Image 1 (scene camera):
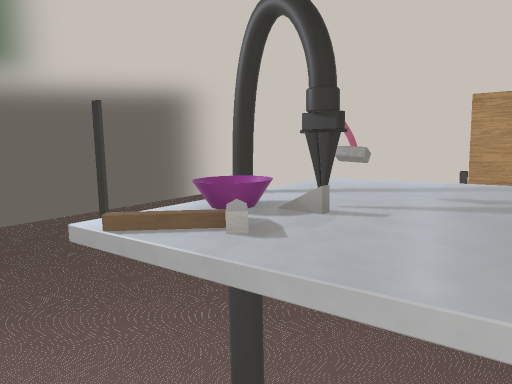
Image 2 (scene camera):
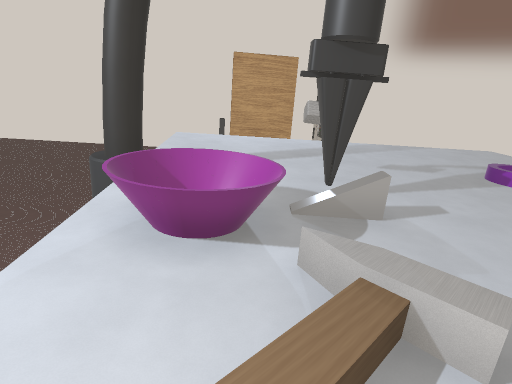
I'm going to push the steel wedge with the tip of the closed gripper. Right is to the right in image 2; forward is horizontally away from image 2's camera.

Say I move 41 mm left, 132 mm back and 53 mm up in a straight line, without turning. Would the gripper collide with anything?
No.
